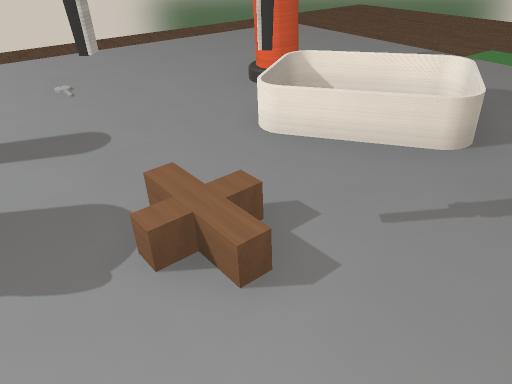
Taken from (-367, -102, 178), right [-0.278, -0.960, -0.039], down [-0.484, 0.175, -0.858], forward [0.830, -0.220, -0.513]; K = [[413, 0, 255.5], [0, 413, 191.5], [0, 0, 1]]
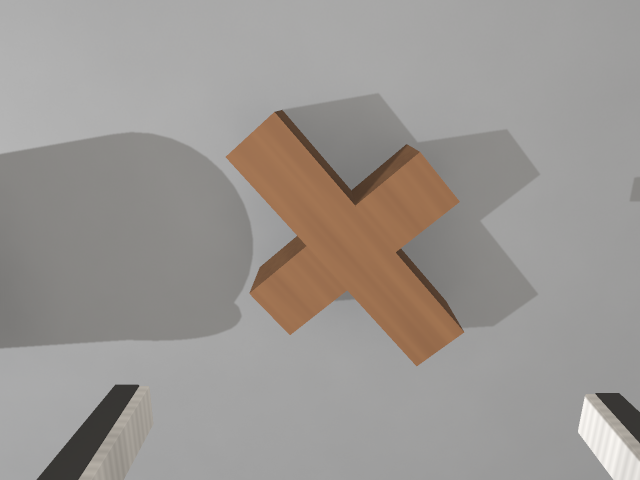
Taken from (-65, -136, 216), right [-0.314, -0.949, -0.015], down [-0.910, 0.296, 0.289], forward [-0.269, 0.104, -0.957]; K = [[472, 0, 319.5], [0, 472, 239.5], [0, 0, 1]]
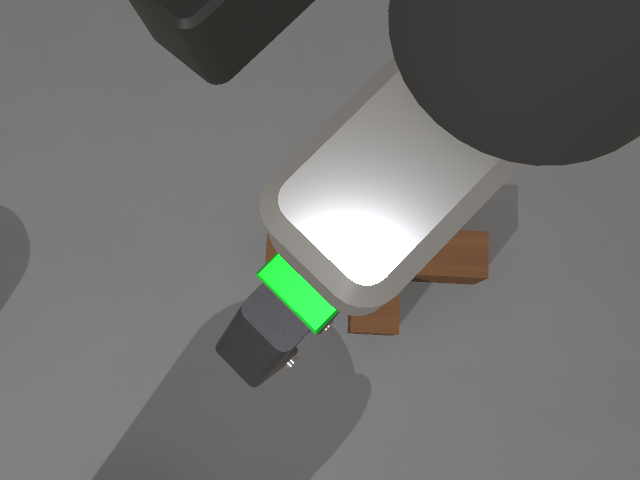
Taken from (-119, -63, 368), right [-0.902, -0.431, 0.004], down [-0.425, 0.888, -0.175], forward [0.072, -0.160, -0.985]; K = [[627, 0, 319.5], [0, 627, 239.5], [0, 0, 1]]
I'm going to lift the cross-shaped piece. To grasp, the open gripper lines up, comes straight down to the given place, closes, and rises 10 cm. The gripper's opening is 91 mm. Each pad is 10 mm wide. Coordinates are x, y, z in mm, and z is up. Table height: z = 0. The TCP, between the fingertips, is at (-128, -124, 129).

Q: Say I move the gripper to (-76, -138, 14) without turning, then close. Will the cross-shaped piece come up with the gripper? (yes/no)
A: no

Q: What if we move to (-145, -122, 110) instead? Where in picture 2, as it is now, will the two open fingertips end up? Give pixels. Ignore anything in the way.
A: (201, 413) and (547, 419)

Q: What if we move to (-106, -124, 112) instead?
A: (140, 283) and (526, 289)

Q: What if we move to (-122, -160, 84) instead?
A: (311, 261) and (622, 266)

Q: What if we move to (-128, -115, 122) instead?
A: (129, 394) and (525, 401)

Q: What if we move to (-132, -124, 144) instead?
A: (134, 469) and (623, 479)
